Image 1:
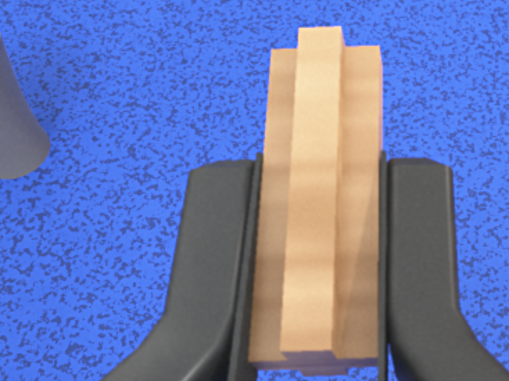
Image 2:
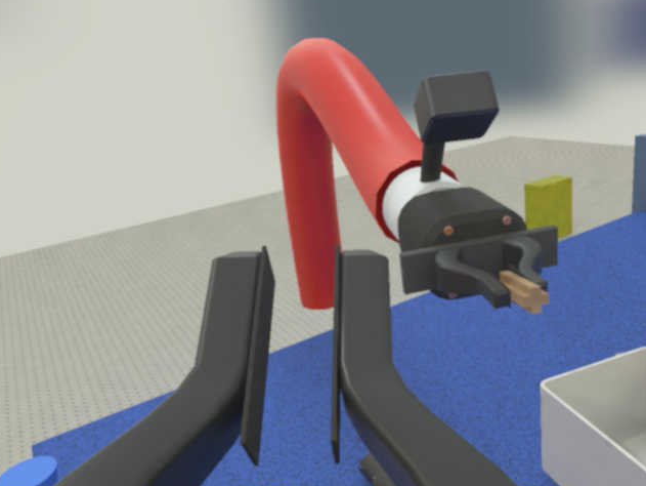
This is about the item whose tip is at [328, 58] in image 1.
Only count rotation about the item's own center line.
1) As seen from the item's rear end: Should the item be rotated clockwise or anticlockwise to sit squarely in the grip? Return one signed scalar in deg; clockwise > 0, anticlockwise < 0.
3
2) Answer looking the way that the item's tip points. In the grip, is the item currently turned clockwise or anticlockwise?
Anticlockwise
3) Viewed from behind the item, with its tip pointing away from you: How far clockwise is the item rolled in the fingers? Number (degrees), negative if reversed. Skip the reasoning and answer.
-3
